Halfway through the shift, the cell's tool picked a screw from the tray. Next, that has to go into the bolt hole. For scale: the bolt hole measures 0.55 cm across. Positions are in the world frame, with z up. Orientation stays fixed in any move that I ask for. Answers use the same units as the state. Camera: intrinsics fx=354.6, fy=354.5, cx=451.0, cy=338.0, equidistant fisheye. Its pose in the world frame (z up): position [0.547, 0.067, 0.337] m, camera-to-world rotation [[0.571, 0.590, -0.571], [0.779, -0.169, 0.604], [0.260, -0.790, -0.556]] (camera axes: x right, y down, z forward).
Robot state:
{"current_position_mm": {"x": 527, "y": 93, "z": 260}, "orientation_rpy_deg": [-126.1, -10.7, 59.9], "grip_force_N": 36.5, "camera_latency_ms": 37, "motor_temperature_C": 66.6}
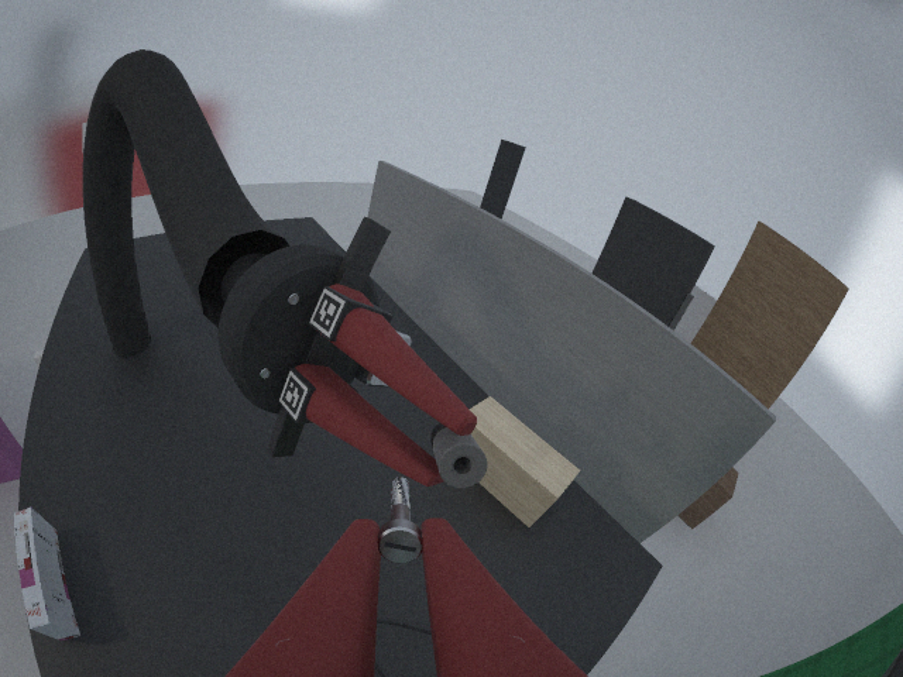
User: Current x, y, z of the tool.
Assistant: {"x": 527, "y": 93, "z": 260}

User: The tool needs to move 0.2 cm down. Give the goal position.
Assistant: {"x": 527, "y": 93, "z": 258}
